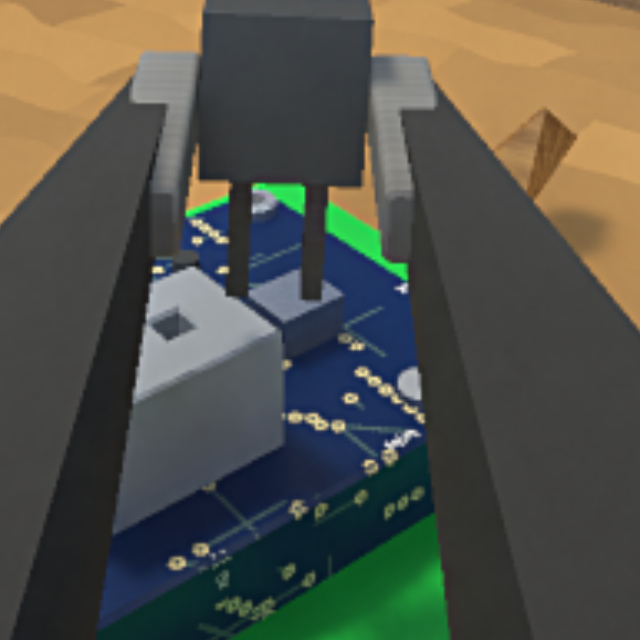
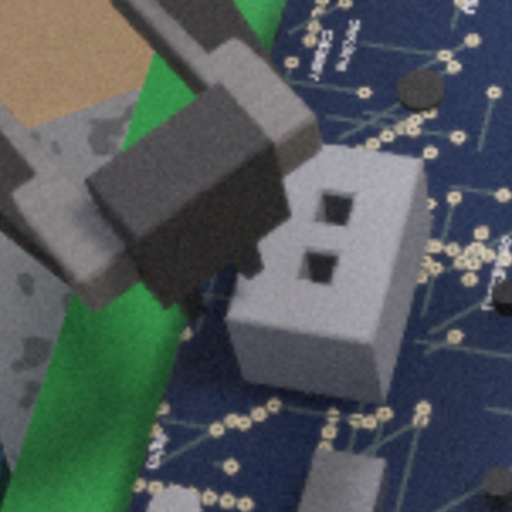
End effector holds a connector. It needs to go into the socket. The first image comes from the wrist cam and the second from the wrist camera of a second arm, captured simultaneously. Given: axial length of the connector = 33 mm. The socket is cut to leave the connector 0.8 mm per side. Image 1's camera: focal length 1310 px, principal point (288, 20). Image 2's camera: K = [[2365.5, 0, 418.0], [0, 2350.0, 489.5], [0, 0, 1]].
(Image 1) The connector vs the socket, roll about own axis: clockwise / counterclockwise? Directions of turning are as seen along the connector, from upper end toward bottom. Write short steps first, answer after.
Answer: Across its bottom, its midline runs from (225, 291) to (321, 296)
Matched to the socket, that would run from (235, 306) to (310, 282)
So it's rolled about 38° clockwise
=> clockwise
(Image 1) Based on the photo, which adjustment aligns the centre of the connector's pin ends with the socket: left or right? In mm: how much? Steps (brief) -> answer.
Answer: Bottom at (273, 294), socket at (142, 336)
Gap along the axis ≈ 5.0 mm
Pushed straight in, it lands at (274, 332)
Its miss has a component of 131.4 px right
Scale that way ≈ 9.12 px/mm
Offset = 131.4 / 9.12 = 14.4 mm
=> left, 14.4 mm
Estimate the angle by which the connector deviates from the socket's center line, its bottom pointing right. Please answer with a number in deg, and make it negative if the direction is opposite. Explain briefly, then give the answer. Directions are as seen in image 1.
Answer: Bottom at (273, 294)
30 mm back along its center line: (287, 27)
If it were straight, that would be at (270, 37)
The difference has a component of 18.3 px right
At about 9.85 px/mm, that's 18.3 / 9.85 = 1.9 mm
Its upper end leans asin(1.9 / 30) = 4° that way, so its bottom points left
=> -4
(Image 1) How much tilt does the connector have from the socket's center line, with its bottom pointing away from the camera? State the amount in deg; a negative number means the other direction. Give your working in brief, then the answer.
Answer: Bottom at (273, 294)
30 mm back along its center line: (287, 27)
If it were straight, that would be at (270, 37)
The difference has a component of 11.5 px away from the camera
At about 3.81 px/mm, that's 11.5 / 3.81 = 3.0 mm
Its upper end leans asin(3.0 / 30) = 6° that way, so its bottom points toward the camera
=> -6
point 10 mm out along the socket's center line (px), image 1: (138, 257)
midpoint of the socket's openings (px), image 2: (325, 236)
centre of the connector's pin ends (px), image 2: (221, 289)
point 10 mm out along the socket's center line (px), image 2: (314, 190)
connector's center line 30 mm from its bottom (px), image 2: (182, 171)
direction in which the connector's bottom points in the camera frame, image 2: [0.05, 0.31, 0.95]
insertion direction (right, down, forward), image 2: [0.08, 0.42, 0.90]
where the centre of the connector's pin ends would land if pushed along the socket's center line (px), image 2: (228, 310)
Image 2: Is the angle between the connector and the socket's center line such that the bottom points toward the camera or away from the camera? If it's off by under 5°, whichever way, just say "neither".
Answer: away
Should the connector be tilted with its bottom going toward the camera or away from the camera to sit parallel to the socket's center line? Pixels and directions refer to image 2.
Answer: toward
